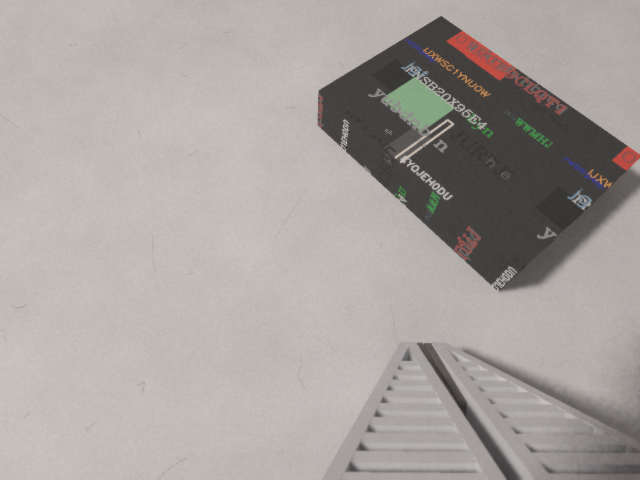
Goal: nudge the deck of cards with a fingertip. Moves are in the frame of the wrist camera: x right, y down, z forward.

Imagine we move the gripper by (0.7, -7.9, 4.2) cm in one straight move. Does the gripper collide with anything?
Yes
